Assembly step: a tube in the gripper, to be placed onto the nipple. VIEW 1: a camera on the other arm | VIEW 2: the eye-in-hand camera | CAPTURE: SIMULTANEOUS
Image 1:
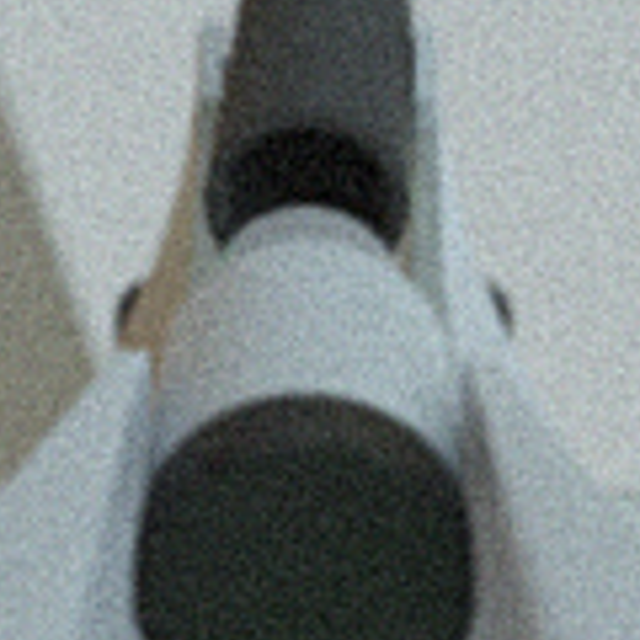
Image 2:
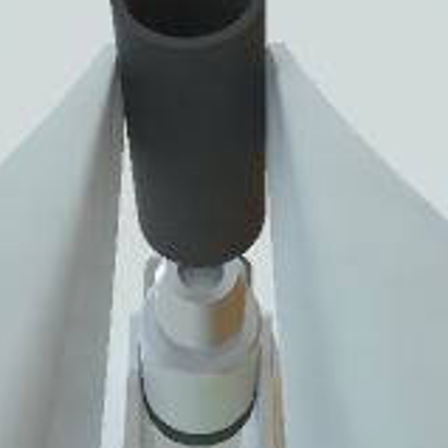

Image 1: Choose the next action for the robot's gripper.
Swing the tube's back end 2° to the left and 5° away from the viewer, pivoting on its leading end. Shift the tube 2.1 mm toward the viewer. Then push it straight on.
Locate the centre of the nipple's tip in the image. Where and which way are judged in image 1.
[306, 277]
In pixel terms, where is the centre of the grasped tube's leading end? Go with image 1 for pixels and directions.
[306, 206]
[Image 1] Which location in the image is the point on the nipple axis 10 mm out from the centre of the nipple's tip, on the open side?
[306, 228]
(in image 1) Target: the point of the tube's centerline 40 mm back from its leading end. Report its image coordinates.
[325, 17]
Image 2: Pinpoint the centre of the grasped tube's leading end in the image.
[201, 213]
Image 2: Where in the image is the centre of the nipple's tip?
[201, 270]
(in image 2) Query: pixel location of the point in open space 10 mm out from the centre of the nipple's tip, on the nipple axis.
[201, 237]
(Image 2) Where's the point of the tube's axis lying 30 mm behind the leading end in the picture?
[192, 60]
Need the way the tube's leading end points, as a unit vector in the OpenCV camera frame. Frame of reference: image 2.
[0.02, 0.62, 0.78]
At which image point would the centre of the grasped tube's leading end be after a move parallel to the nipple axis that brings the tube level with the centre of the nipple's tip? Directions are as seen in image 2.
[200, 284]
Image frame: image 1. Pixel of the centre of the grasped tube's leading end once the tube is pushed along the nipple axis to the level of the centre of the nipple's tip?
[306, 306]
